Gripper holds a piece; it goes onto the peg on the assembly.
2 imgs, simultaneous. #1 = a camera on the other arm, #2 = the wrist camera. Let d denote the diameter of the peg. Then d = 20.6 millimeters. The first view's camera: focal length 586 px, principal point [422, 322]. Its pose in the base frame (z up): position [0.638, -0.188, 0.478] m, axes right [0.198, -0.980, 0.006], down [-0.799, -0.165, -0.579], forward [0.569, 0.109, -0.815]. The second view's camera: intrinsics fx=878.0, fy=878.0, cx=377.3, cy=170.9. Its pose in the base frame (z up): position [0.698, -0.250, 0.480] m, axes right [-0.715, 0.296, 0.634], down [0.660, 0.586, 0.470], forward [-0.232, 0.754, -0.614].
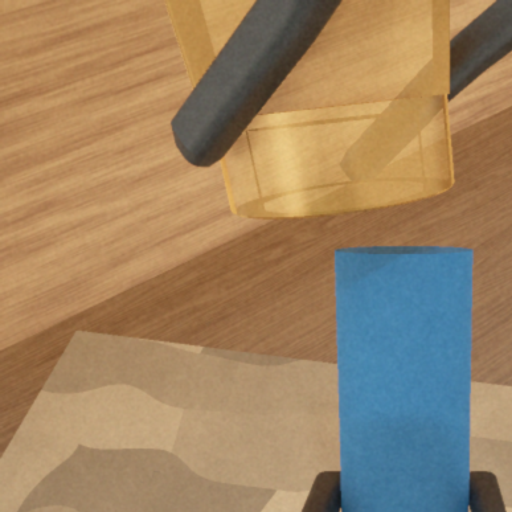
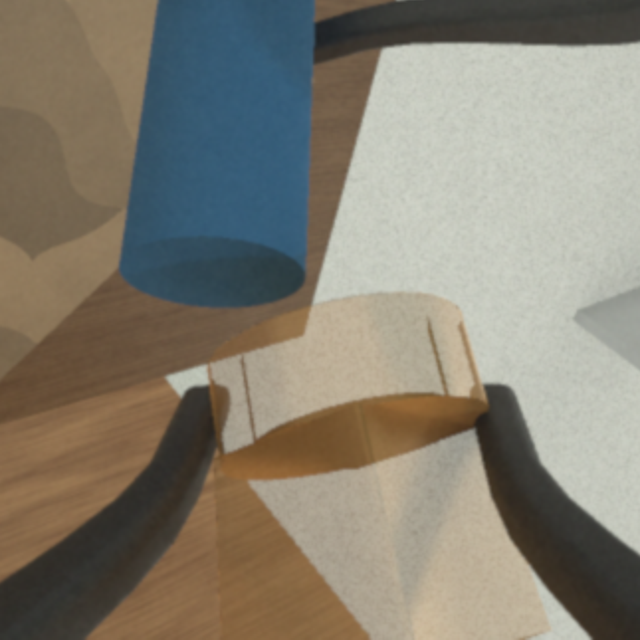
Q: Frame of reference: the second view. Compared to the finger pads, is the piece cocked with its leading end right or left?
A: Left
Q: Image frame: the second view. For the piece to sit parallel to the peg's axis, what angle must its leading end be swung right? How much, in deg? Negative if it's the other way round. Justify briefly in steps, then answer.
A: Leading end at [336, 343]
20 mm back along its center line: [377, 536]
If it were straight, that would be at [333, 541]
The difference has a component of 43.2 px right
At about 10.14 px/mm, that's 43.2 / 10.14 = 4.3 mm
Its back end leans asin(4.3 / 20) = 12° that way, so its leading end points left
Final answer: 12
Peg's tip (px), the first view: [404, 249]
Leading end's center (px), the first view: [344, 195]
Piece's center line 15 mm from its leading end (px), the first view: [325, 67]
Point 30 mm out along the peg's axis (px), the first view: [402, 34]
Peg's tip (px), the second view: [213, 275]
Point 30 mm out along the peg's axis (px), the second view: [187, 568]
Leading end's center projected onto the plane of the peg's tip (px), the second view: [337, 279]
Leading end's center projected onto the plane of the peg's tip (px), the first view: [346, 255]
